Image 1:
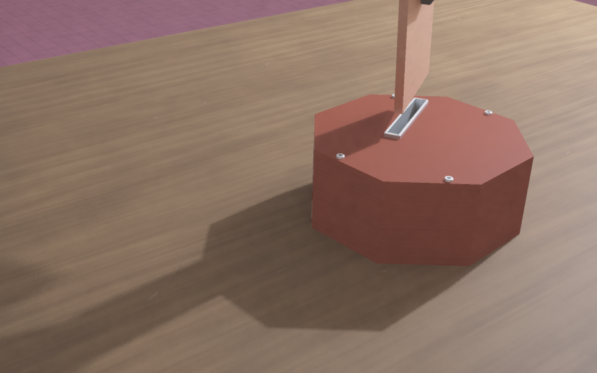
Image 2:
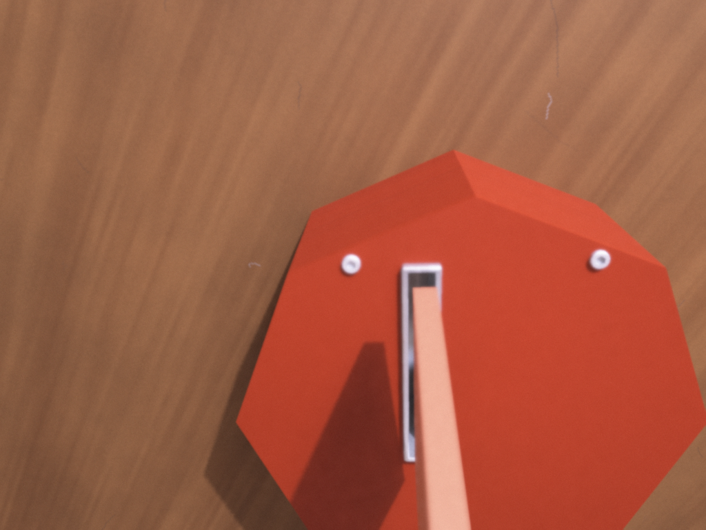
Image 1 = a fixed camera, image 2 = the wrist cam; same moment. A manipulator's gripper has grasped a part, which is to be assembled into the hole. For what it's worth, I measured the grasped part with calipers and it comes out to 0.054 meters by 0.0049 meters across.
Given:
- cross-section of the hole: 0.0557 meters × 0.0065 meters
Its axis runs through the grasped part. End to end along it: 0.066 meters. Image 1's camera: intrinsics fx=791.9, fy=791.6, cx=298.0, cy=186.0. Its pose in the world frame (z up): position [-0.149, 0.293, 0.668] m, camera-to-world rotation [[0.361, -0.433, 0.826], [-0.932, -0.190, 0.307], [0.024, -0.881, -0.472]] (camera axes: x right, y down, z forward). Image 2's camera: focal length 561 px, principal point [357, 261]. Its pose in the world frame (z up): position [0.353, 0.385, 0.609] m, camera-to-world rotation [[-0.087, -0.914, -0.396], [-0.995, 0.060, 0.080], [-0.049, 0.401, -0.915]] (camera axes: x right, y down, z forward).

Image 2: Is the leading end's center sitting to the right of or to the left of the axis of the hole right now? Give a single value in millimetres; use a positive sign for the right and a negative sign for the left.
+0.5

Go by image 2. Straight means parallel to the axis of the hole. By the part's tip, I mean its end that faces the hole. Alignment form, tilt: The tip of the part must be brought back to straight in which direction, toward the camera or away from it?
The tip must be brought back 7° away from the camera.

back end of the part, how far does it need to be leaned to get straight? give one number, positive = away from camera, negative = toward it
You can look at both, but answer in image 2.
-7°

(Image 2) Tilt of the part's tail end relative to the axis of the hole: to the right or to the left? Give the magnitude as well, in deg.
1 deg left

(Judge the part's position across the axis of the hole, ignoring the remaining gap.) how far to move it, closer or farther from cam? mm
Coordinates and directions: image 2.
farther, 5.2 mm
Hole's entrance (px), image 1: [407, 115]
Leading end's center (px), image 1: [412, 92]
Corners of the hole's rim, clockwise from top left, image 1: [415, 98], [426, 100], [398, 134], [387, 132]
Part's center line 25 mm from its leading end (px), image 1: [414, 52]
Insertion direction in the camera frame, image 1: [-0.02, 0.88, 0.47]
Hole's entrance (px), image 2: [421, 373]
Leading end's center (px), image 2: [424, 385]
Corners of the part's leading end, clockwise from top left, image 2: [413, 287], [437, 286], [434, 465], [414, 465]
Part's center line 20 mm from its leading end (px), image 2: [430, 456]
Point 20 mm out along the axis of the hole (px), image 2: [426, 425]
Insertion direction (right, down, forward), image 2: [0.05, -0.40, 0.91]
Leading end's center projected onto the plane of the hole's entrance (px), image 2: [421, 355]
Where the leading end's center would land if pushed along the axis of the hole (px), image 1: [410, 112]
